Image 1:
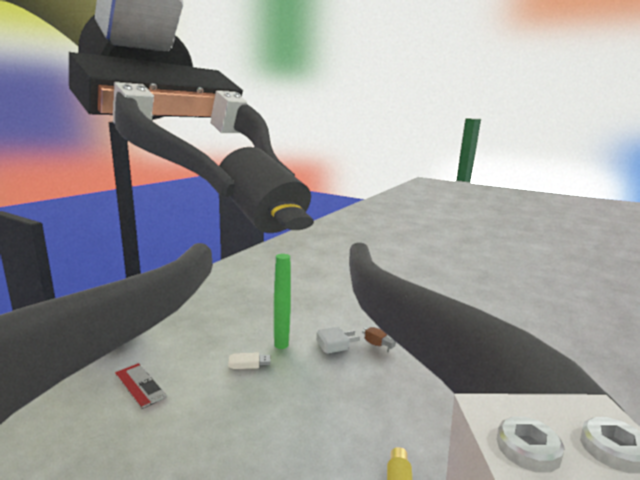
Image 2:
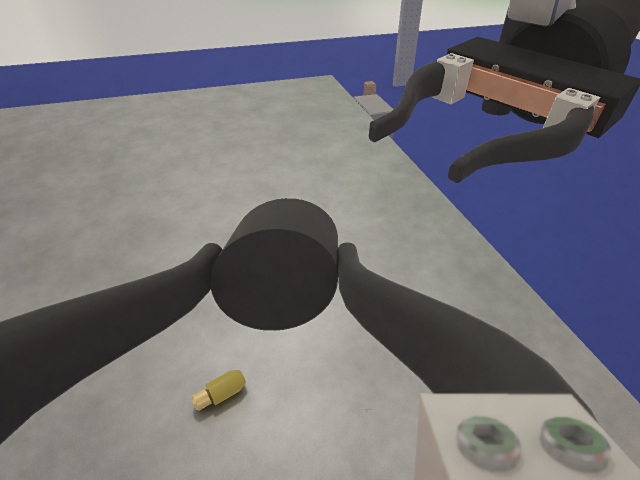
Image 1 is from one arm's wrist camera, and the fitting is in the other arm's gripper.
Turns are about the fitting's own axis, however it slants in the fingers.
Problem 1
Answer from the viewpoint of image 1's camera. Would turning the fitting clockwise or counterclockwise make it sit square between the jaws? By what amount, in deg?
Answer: 10.6° counterclockwise

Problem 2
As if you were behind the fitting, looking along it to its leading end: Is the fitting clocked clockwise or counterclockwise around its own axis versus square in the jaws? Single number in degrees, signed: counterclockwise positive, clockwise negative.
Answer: 10.6

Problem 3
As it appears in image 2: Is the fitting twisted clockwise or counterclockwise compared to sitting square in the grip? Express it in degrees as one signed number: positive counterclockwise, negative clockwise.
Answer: 10.6

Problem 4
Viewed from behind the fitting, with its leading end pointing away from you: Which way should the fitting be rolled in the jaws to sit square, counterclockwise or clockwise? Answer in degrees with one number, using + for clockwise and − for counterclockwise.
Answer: 10.6
